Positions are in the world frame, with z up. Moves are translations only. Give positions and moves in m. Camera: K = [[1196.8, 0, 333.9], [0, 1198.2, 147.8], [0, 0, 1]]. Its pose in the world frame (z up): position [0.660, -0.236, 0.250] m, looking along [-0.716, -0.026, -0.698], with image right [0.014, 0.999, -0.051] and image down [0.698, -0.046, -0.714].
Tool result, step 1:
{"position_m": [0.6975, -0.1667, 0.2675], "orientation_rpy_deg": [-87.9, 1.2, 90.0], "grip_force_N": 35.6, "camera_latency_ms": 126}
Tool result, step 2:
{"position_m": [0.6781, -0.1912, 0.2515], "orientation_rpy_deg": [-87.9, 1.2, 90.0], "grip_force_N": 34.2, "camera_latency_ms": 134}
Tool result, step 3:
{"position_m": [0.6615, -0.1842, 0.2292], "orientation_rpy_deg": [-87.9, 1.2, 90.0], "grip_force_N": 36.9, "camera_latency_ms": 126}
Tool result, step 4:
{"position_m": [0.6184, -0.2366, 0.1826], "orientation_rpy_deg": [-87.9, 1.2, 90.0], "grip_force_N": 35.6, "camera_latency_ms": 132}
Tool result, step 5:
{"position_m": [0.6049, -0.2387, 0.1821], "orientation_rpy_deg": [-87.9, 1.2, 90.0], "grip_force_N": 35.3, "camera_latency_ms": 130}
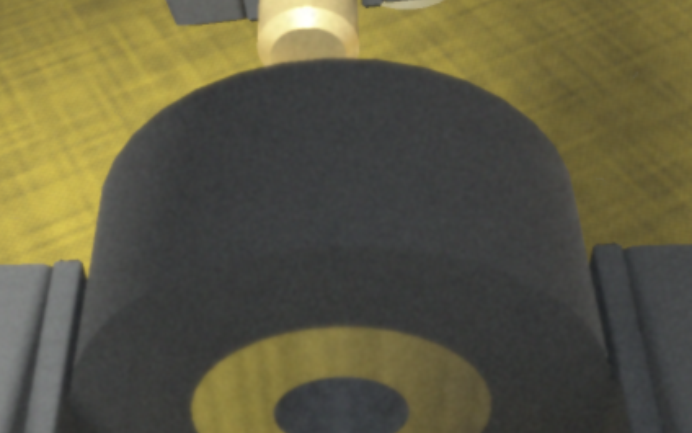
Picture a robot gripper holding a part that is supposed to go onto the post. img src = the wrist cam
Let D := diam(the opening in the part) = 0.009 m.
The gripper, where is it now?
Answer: [0.6049, -0.2387, 0.1821]
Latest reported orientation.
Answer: [-87.9, 1.2, 90.0]
